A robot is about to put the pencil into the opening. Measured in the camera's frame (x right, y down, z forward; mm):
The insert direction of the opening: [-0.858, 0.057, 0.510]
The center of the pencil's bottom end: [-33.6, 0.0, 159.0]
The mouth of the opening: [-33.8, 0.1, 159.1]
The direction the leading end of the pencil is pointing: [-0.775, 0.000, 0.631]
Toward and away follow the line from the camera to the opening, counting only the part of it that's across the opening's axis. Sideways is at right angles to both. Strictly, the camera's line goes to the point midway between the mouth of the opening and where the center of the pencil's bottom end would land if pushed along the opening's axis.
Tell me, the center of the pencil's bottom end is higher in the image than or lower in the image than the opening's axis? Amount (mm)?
0.0 mm

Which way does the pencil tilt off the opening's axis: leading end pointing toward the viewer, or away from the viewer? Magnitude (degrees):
8.6° away

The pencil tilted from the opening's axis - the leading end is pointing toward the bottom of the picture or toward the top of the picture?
Up
